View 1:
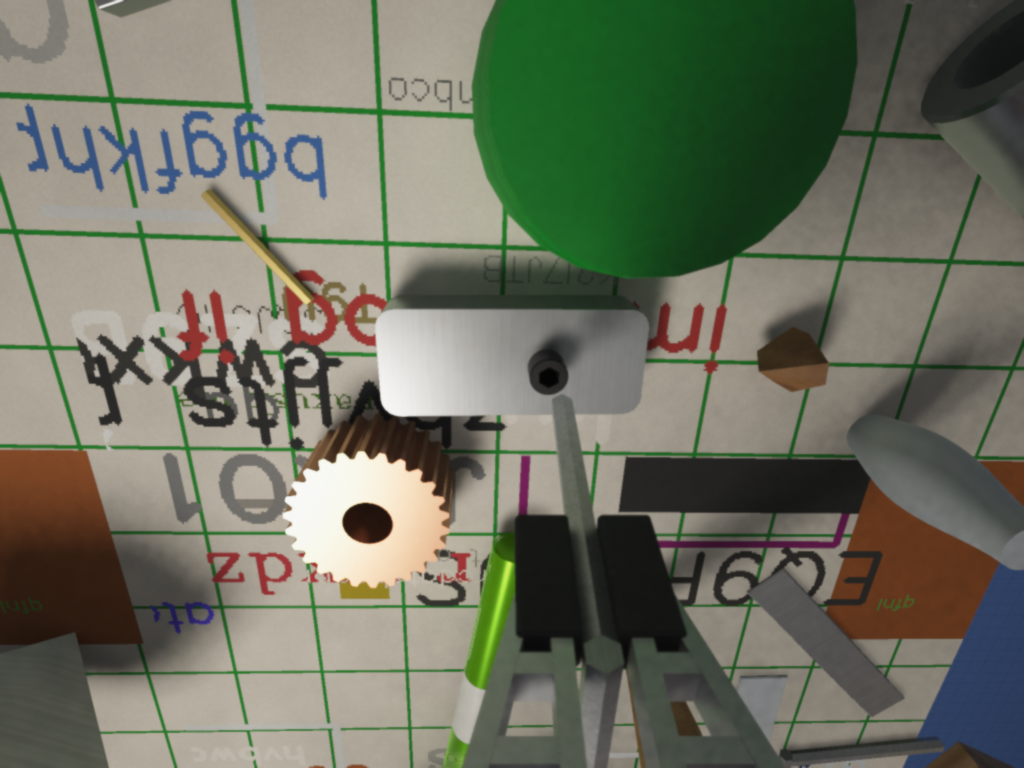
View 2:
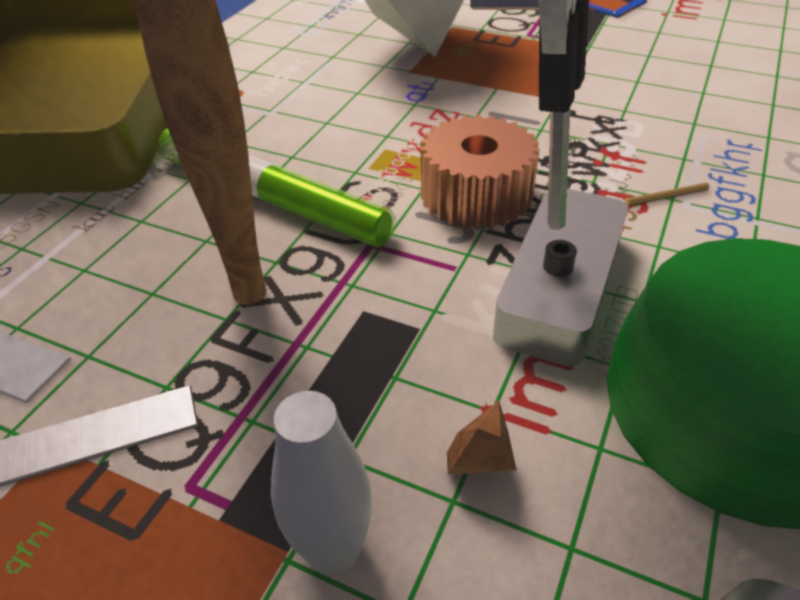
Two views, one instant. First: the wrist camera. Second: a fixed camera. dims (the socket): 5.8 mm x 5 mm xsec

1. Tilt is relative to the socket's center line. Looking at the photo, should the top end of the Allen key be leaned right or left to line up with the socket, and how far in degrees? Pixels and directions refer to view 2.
Right, 6.5°
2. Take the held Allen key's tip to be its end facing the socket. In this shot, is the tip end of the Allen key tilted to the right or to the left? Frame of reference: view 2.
It's tilted to the right.
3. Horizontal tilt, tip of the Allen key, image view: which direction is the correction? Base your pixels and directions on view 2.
Left
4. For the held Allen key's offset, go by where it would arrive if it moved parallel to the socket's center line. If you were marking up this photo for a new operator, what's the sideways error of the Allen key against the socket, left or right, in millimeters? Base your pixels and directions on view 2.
Left, 2.7 mm
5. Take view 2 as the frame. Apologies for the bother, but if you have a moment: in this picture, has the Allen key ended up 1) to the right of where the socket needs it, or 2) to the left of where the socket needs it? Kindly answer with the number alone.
2
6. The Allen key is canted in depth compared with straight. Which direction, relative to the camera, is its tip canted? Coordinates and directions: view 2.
Toward the camera
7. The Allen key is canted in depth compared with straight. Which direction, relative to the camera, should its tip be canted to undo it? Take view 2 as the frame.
Away from the camera
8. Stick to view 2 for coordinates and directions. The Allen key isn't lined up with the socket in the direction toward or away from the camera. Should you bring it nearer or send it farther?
Farther
